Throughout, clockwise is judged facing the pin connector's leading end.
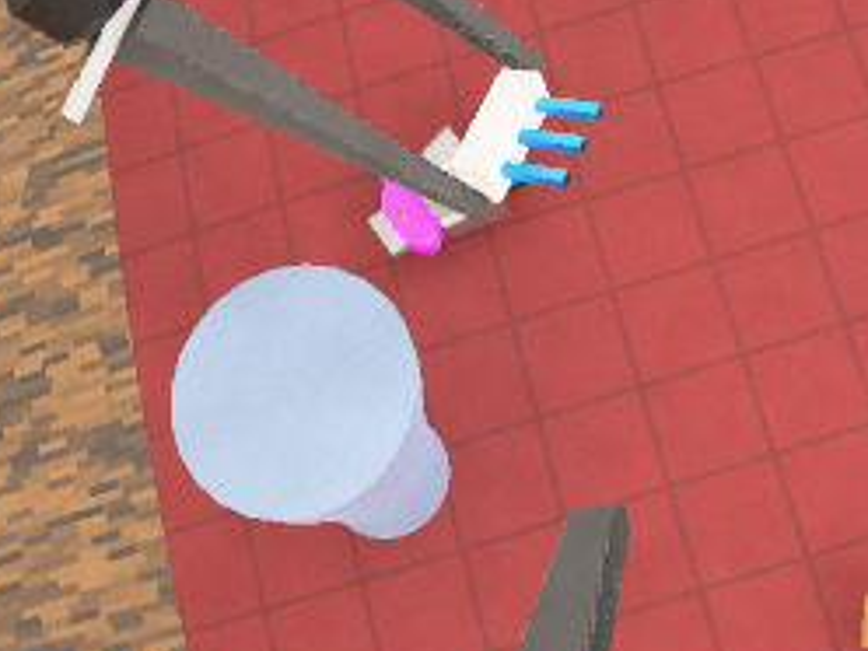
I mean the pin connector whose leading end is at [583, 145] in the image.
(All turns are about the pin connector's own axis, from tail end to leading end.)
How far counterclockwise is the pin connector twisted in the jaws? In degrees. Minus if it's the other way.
-11

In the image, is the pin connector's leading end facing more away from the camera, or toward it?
Toward
